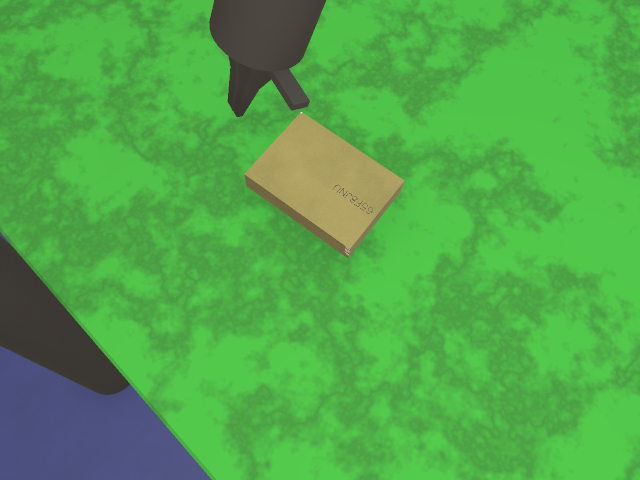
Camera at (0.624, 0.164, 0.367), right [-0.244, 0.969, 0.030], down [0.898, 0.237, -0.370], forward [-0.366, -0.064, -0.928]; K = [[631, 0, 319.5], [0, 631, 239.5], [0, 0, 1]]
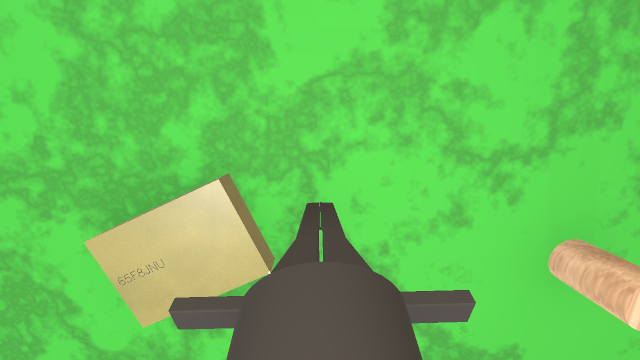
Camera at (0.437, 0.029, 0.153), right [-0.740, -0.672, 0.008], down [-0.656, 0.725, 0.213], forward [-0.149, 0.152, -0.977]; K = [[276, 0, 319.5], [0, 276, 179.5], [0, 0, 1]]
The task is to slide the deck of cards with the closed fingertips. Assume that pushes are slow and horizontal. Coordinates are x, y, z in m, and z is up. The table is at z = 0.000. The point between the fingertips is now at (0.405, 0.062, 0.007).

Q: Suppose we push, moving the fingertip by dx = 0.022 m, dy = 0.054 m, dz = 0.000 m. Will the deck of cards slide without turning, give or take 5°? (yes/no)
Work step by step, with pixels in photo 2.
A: The push goes from (319, 205) to (227, 248).
In photo 2, it goes mostly left.
The center of mass is at (185, 251).
The push's line passes below the center of mass.
Pushing left, below the center of mass, turns it clockwise.
Answer: no

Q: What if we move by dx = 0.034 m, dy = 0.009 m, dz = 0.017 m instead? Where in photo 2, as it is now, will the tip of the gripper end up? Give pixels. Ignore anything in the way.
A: (255, 183)

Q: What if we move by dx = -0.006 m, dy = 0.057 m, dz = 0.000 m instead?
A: (262, 280)

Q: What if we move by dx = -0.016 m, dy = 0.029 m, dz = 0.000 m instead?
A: (306, 259)
